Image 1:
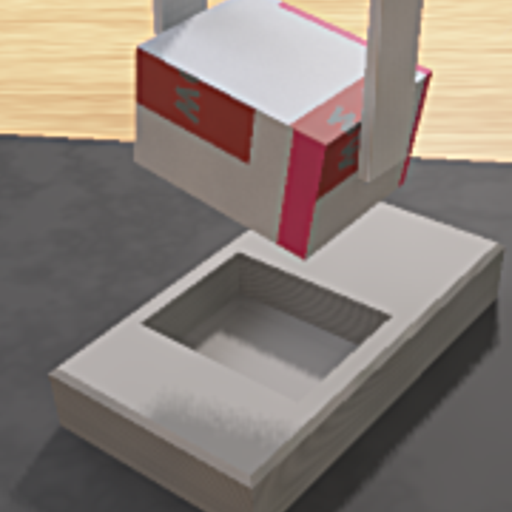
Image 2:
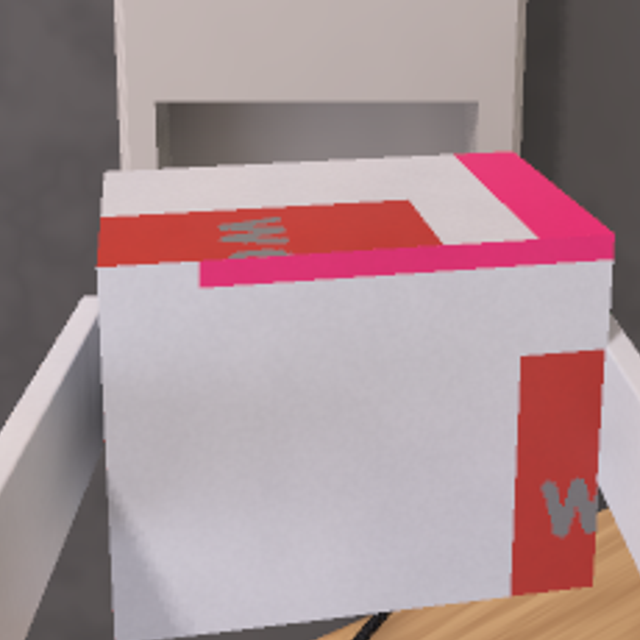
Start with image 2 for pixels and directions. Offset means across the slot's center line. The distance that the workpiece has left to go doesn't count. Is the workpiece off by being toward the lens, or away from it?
Toward the lens, 4 mm.
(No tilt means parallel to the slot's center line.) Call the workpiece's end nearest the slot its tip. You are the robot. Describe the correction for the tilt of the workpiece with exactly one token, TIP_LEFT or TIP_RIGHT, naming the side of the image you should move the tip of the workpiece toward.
TIP_RIGHT
